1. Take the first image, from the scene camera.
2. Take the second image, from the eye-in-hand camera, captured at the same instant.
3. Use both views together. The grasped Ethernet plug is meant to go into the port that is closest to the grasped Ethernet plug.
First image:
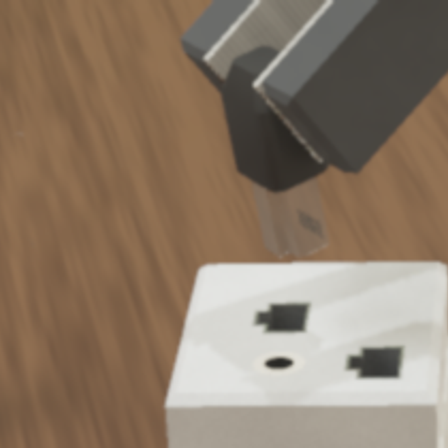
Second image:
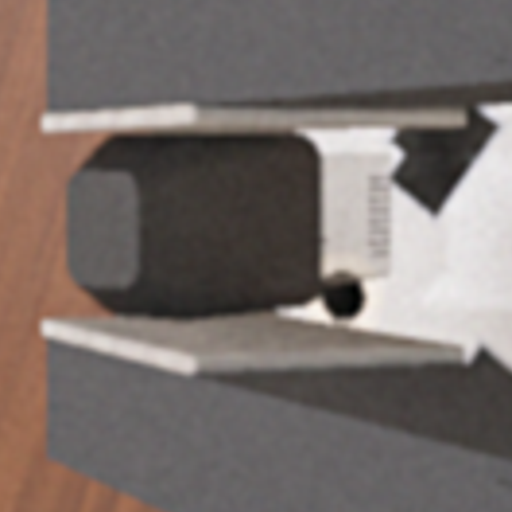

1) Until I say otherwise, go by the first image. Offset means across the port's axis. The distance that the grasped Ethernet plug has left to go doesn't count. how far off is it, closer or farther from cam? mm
closer, 5 mm
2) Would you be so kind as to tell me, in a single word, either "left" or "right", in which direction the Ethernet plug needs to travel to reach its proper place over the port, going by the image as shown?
left
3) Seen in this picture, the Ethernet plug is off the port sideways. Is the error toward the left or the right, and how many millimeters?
Toward the right, 3 mm
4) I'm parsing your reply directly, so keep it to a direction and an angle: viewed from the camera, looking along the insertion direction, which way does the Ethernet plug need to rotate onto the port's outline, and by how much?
clockwise 37°
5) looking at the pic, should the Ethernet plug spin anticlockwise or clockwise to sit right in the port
clockwise
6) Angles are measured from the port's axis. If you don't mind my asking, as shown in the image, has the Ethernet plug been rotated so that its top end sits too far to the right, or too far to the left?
Its top end sits 8° too far to the left.
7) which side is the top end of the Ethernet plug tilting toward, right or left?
left
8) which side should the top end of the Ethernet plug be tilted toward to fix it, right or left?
right
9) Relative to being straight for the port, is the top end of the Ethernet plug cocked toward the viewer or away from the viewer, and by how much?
Toward the viewer, 5°
